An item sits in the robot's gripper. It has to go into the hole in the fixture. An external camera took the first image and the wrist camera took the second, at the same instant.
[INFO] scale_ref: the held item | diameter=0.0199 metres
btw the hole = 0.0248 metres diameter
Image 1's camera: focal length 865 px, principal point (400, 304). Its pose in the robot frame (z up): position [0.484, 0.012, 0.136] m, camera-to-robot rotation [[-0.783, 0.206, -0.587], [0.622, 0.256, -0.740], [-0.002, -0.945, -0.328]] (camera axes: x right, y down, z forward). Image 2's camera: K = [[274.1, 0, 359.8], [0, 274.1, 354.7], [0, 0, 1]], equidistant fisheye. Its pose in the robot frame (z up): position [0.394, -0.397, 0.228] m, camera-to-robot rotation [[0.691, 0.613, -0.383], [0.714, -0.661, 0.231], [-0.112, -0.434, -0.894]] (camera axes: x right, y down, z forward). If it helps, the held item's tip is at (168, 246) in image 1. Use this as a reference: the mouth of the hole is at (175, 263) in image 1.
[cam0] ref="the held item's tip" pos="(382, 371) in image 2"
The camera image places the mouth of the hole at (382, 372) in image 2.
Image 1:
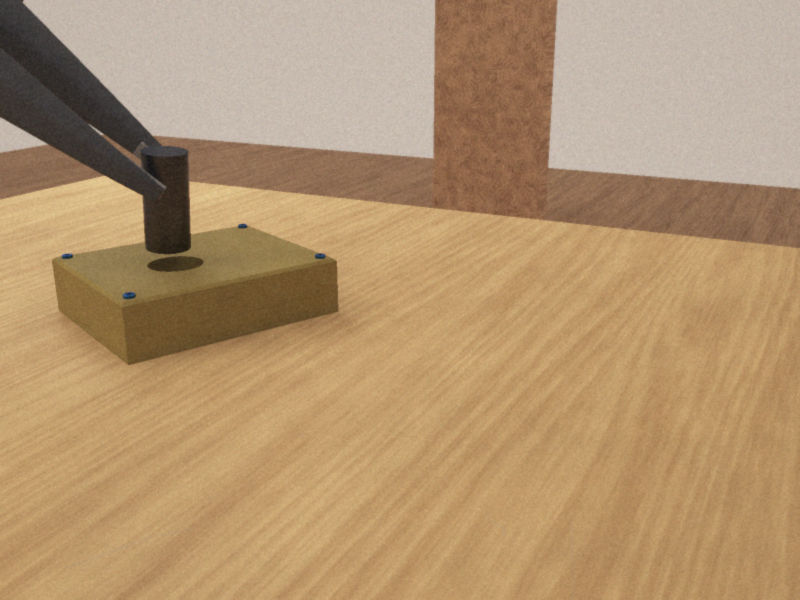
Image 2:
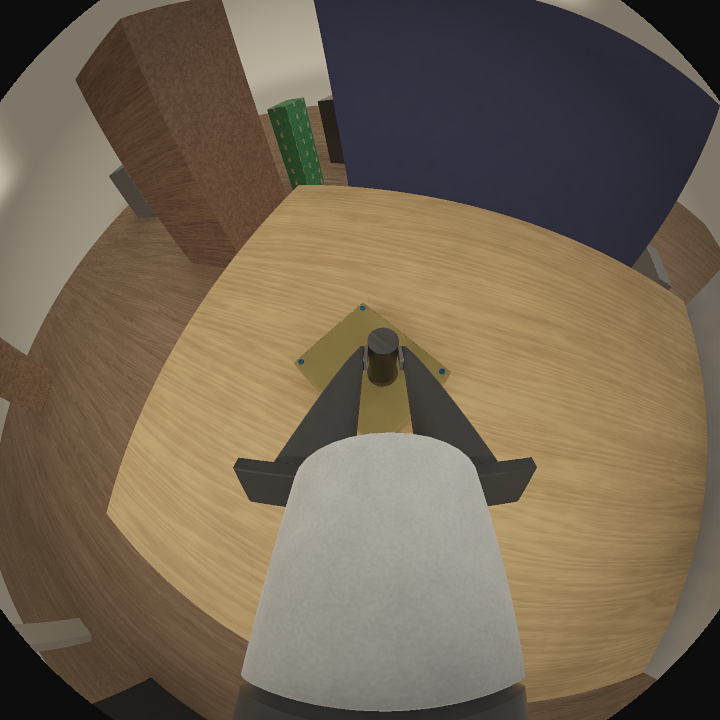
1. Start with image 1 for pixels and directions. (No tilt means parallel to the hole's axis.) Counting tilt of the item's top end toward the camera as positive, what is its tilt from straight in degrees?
4°

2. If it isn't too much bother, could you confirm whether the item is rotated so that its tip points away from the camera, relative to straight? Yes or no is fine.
Yes
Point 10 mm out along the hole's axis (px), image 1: (173, 242)
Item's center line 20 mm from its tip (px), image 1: (166, 203)
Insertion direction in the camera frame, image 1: [0.00, 0.94, 0.33]
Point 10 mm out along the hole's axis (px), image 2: (382, 367)
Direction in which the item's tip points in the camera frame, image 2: [0.06, 0.50, 0.86]
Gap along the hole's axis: 0.8 cm
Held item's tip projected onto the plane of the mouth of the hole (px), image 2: (382, 375)
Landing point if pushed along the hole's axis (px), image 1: (169, 263)
